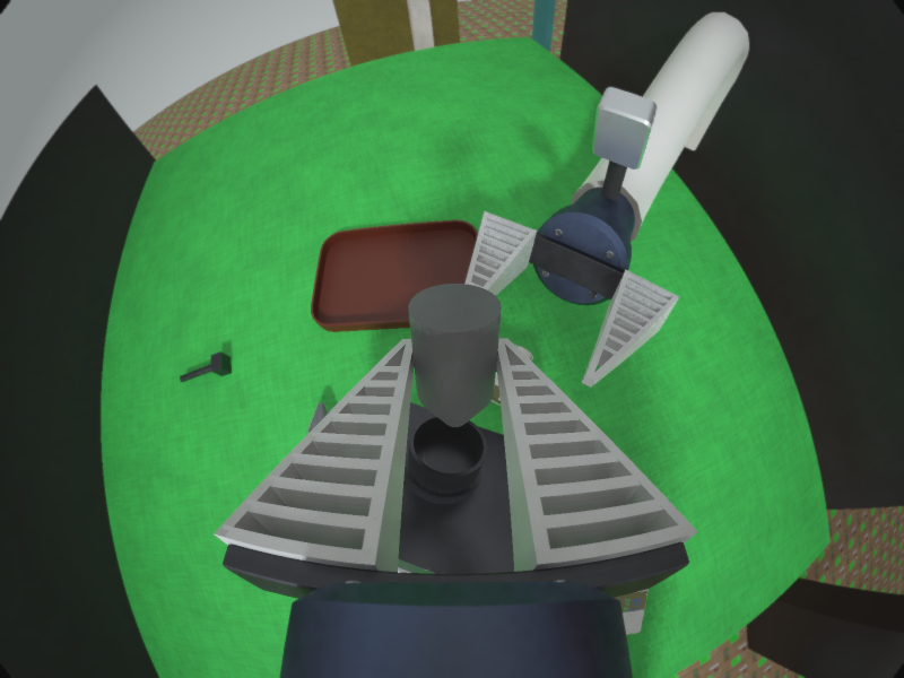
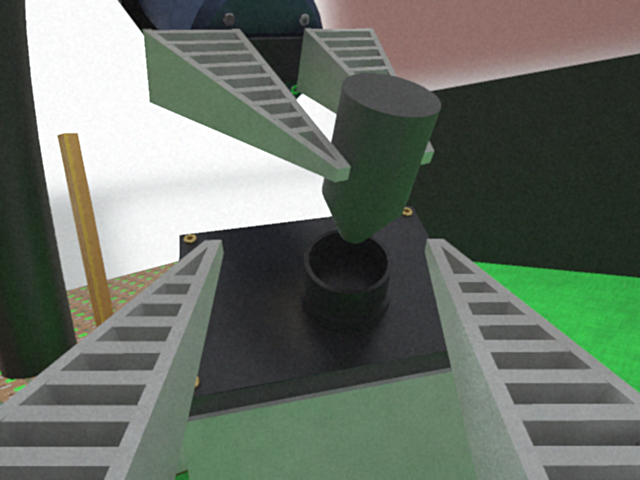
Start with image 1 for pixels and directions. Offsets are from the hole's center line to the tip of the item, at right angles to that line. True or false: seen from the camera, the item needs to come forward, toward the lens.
True

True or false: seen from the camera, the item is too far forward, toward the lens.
False

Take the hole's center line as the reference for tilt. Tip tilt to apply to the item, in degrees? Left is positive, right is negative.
+9°

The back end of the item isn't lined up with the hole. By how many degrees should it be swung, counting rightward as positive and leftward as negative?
+9°
